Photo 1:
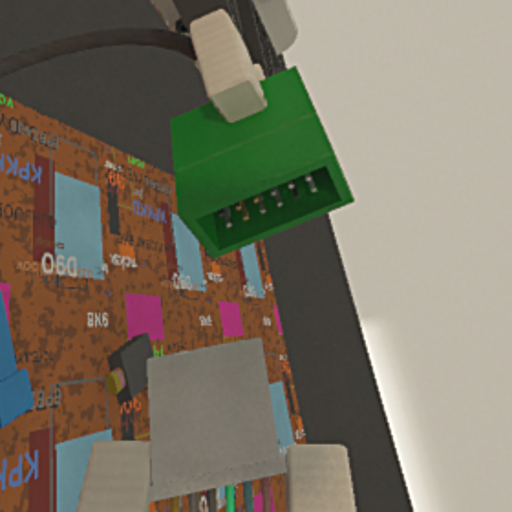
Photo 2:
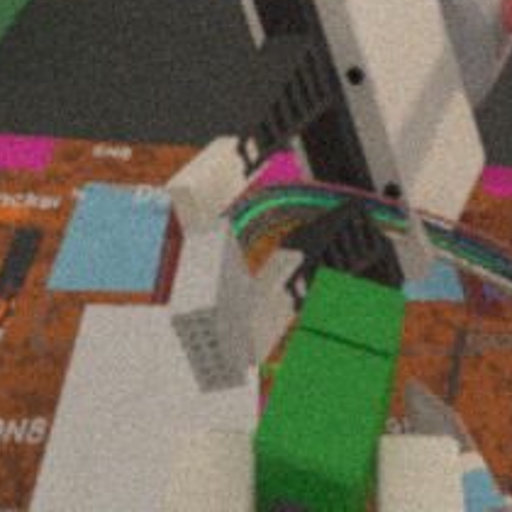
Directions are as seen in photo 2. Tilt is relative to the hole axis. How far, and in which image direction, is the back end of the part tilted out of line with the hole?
17.4° to the left
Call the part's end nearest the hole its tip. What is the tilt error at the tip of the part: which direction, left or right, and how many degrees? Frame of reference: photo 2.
Right, 17.4°
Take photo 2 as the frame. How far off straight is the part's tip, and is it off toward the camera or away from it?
12.6°, toward the camera
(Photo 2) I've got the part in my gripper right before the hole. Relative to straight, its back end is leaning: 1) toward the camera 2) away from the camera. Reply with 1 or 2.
2
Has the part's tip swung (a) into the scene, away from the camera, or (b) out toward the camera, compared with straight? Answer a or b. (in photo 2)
b
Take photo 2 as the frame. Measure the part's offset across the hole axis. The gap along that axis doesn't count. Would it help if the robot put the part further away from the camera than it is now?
No
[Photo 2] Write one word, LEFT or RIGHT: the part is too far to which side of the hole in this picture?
LEFT
